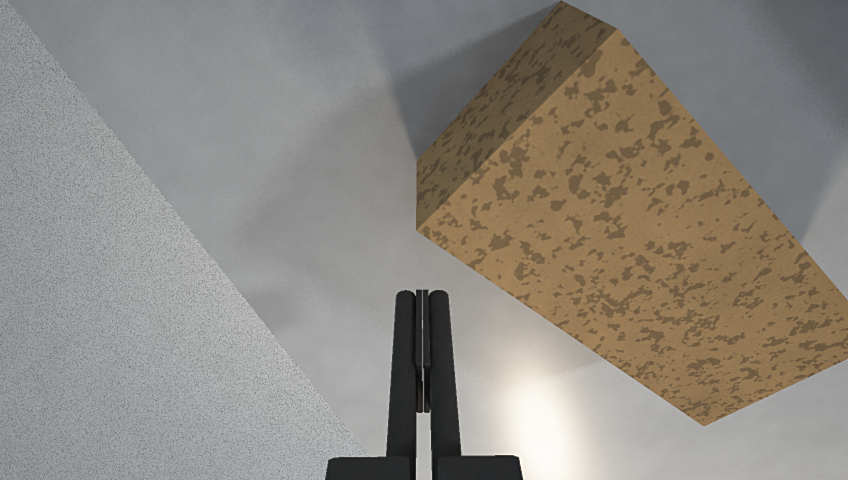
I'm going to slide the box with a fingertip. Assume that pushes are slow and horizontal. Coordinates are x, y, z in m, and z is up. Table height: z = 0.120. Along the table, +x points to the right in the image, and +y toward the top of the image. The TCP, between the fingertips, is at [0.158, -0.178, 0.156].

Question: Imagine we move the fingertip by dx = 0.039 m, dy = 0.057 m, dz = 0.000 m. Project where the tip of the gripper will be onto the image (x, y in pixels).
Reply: [573, 156]

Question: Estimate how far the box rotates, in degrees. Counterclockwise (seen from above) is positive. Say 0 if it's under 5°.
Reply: -30
